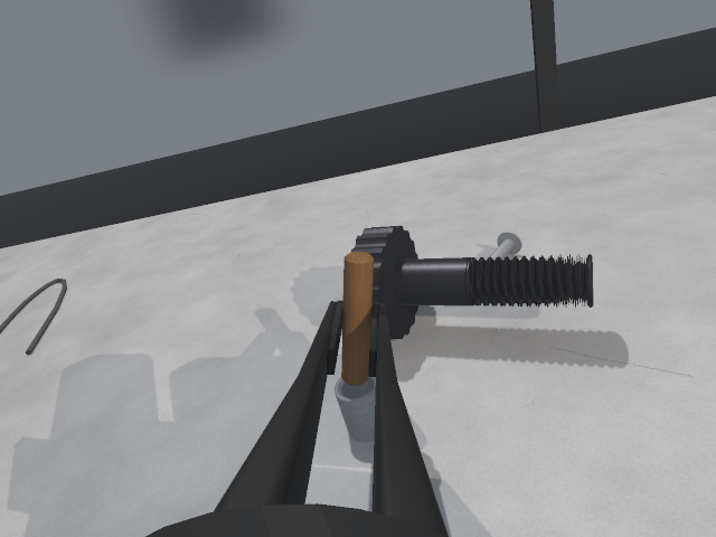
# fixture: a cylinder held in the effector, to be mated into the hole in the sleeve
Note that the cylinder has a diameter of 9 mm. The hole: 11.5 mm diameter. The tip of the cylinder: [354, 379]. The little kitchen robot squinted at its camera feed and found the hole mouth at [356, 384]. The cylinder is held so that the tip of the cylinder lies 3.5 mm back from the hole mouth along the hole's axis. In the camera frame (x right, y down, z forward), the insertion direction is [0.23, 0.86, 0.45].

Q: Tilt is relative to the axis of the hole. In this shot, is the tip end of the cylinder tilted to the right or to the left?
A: It's tilted to the left.
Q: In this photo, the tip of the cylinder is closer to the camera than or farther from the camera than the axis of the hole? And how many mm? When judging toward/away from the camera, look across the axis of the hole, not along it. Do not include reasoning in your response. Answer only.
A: Closer, 1.4 mm
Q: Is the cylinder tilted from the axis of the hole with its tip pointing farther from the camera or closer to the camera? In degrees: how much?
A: Closer, 4 deg
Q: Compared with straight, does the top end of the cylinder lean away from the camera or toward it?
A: away
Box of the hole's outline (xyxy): [340, 373, 373, 396]
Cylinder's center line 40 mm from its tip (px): [358, 265]
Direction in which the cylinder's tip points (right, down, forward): [-0.03, 0.93, 0.35]
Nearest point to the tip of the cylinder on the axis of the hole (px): [354, 376]
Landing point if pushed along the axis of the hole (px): [357, 387]
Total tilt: 17 deg
